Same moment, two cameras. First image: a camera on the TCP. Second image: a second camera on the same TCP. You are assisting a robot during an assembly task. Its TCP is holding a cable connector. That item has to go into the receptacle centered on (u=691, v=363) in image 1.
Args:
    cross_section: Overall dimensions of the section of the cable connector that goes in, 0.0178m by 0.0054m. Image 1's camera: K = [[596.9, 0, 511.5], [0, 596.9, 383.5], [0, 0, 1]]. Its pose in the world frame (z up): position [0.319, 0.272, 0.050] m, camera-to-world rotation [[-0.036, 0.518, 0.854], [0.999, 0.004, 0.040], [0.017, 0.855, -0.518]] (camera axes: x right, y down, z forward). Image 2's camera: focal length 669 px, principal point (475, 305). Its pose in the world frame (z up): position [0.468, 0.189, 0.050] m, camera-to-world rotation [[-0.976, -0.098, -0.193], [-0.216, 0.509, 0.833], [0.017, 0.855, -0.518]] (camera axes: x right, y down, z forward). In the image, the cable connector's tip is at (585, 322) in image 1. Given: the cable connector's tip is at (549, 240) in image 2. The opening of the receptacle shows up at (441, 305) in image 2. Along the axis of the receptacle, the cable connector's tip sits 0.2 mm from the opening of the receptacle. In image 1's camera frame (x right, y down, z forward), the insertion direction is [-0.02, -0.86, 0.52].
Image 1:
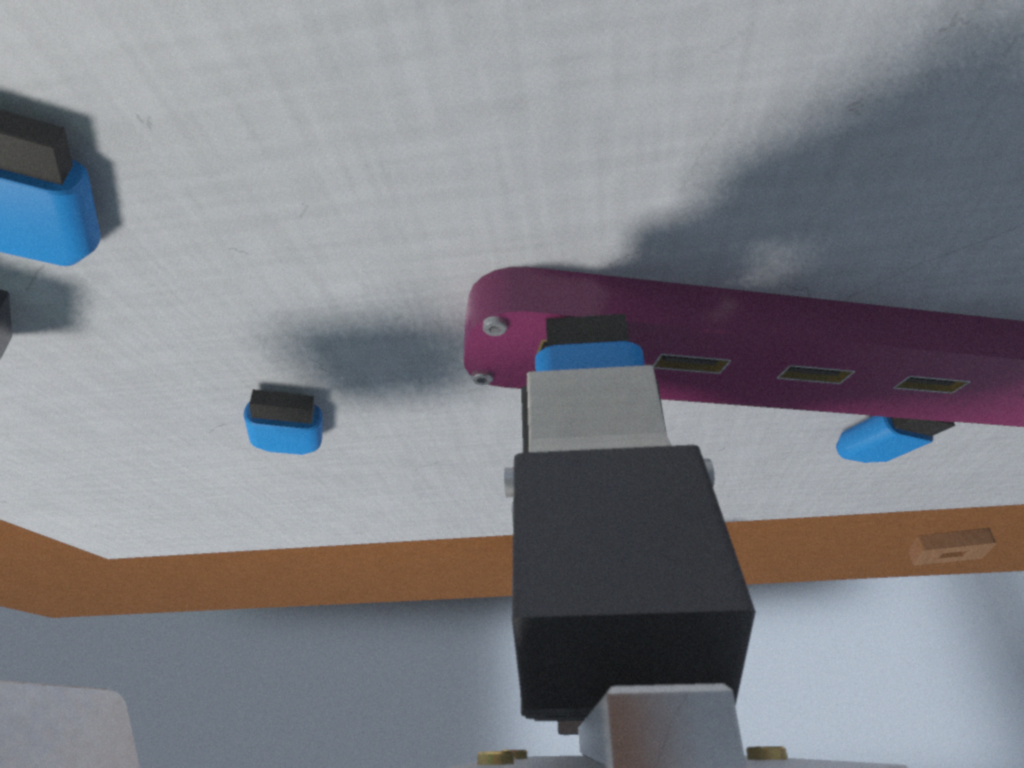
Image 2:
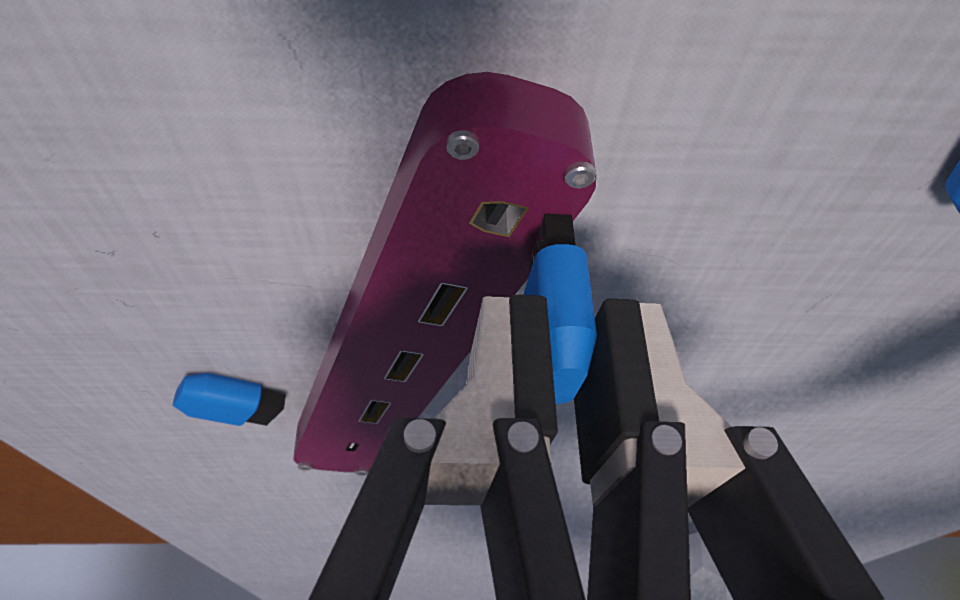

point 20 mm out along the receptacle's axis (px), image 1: (705, 434)
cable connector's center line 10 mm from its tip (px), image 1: (588, 359)
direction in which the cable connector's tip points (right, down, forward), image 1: [-0.02, -0.86, 0.52]
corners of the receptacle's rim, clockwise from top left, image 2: (442, 283), (465, 288), (441, 325), (419, 321)
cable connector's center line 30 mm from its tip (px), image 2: (561, 373)
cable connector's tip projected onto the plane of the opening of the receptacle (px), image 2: (549, 240)
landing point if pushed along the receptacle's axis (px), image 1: (584, 322)
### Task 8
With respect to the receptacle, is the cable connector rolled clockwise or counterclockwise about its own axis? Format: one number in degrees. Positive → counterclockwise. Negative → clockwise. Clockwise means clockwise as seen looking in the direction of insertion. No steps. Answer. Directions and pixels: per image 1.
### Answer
14
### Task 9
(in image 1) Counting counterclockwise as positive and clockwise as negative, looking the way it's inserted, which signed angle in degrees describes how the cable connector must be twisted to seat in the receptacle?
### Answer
-14°
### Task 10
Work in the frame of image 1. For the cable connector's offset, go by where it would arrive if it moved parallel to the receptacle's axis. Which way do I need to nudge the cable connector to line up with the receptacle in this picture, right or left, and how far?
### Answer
Right, 23.1 mm
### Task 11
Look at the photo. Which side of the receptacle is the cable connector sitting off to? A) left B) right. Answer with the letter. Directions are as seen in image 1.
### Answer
A
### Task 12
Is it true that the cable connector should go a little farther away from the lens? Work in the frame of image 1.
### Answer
Yes
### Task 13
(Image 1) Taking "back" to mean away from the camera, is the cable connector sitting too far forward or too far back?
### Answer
too far forward
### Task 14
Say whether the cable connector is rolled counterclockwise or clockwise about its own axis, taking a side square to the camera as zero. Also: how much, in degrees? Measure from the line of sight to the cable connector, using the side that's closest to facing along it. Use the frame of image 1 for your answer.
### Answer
clockwise, 5 degrees
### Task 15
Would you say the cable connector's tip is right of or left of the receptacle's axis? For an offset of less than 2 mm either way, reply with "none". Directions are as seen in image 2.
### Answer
right
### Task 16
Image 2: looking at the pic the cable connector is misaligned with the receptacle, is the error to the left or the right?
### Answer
to the right
